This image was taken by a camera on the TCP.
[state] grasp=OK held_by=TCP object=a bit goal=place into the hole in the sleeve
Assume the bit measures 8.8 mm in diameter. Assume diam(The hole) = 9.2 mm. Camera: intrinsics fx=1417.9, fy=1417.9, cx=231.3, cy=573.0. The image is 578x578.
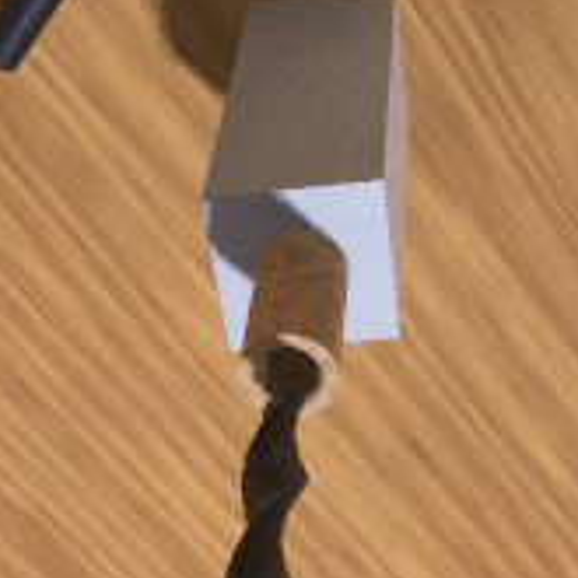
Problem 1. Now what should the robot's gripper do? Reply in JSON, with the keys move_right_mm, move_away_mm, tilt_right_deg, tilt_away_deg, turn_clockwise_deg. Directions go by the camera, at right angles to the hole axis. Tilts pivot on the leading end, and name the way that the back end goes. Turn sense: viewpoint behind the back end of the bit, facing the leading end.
{"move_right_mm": -0.1, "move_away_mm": 0.1, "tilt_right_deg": 0, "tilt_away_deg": 0, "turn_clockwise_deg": 0}
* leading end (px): (285, 403)
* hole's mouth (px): (288, 377)
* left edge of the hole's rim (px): (256, 373)
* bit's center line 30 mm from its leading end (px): (265, 547)
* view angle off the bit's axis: 36°
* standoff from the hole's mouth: 6.3 mm
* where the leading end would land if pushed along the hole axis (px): (289, 376)
